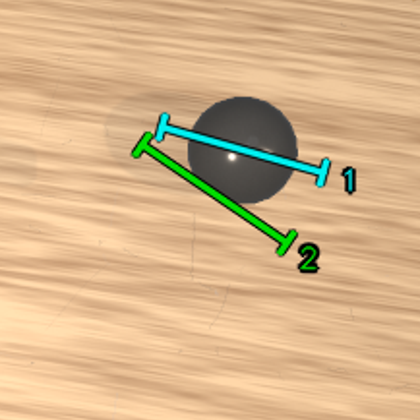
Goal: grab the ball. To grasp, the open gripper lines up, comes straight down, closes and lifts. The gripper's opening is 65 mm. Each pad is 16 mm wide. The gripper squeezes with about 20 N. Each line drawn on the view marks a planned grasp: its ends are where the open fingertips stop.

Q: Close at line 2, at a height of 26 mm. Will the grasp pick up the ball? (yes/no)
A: no
